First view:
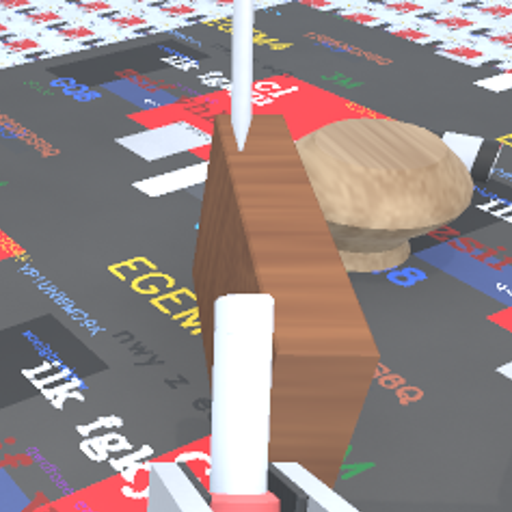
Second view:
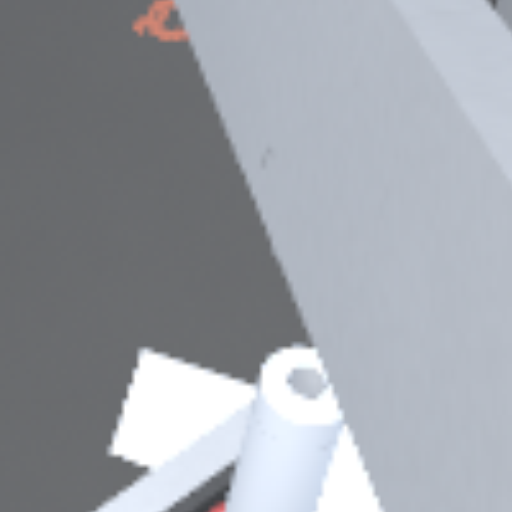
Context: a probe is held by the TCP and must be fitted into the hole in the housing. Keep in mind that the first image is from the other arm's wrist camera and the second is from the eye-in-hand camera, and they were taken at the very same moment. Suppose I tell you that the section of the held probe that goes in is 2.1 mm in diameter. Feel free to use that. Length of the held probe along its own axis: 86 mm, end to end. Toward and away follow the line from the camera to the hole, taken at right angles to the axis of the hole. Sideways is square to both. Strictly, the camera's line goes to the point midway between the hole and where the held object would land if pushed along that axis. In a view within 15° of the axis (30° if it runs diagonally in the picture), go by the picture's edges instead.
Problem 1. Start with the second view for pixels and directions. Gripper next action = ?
Swing the probe's back end 3° to the right, pivoting on its tip. Move the probe 4.0 mm to the right and 1.9 mm away from the viewer. Then push it straight in.
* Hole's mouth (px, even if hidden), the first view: (244, 297)
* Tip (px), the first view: (240, 150)
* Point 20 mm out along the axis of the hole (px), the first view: (250, 112)
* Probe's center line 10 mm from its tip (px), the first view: (242, 49)
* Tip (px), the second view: (277, 255)
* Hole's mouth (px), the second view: (307, 382)
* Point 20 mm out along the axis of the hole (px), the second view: (359, 201)
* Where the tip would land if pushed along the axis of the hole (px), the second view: (244, 385)
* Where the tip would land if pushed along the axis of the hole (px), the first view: (236, 292)
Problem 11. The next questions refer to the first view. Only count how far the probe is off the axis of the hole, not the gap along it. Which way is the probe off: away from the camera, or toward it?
toward
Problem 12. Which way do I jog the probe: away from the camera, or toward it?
away
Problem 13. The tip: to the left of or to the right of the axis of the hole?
Left
